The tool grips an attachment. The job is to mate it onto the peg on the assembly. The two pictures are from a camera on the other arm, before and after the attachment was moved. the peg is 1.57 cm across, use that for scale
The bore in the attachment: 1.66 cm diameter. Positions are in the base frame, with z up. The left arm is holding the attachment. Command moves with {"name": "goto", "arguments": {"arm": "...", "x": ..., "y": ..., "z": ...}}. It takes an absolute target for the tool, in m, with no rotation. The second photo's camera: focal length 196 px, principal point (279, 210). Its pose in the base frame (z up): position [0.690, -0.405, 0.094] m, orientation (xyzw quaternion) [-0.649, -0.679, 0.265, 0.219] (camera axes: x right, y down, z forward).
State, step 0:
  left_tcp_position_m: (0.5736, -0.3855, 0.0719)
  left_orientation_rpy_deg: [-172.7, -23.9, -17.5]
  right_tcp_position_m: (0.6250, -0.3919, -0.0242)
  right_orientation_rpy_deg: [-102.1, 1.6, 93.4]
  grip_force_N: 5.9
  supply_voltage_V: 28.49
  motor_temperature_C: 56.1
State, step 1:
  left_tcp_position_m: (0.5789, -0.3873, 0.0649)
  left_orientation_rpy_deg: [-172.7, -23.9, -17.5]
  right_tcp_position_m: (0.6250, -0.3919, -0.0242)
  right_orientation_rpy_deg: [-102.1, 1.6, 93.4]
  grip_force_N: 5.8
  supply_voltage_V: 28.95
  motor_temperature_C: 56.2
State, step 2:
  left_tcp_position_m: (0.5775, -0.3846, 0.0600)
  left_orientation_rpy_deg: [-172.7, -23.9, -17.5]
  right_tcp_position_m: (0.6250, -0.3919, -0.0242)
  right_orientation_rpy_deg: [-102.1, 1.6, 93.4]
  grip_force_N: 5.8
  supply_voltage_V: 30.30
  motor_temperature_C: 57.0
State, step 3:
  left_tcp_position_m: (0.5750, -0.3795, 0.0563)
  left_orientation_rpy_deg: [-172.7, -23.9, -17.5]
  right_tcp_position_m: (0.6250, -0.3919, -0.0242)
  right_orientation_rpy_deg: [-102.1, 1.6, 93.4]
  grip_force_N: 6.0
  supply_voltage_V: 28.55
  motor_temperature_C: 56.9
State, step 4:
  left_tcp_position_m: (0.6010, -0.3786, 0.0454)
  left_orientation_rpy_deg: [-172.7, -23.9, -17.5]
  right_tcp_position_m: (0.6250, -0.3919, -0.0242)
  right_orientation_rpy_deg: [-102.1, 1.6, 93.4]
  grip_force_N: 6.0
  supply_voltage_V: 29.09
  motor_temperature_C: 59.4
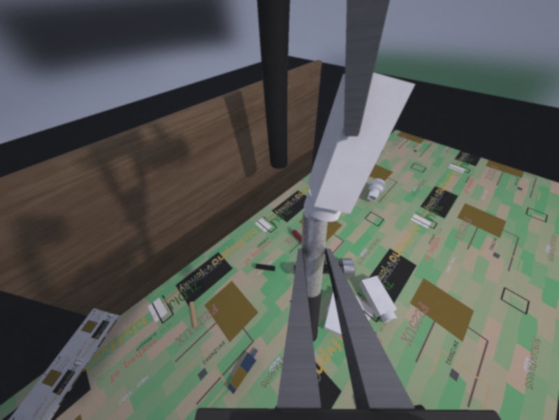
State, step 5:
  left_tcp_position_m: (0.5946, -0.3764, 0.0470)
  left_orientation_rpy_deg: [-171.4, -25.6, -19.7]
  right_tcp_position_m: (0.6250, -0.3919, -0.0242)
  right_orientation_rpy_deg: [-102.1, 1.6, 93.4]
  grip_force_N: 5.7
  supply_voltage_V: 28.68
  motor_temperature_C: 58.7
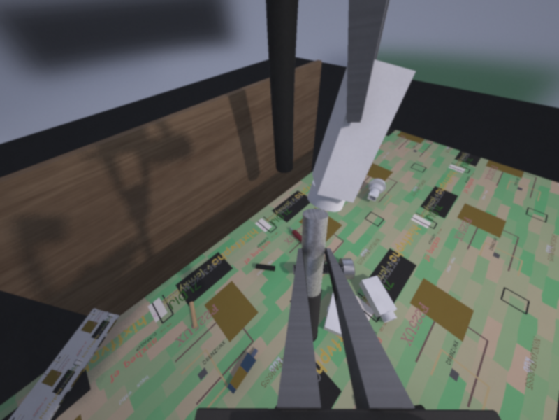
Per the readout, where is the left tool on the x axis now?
0.5946
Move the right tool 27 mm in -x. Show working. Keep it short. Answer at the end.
Now at (0.6250, -0.3919, -0.0242)
Move by (-0.0270, 0.0000, 0.0000)
x: 0.6250 - 0.0270 = 0.5980
y: -0.3919 + 0.0000 = -0.3919
z: -0.0242 + 0.0000 = -0.0242
=> {"name": "goto", "arguments": {"arm": "right", "x": 0.5980, "y": -0.3919, "z": -0.0242}}
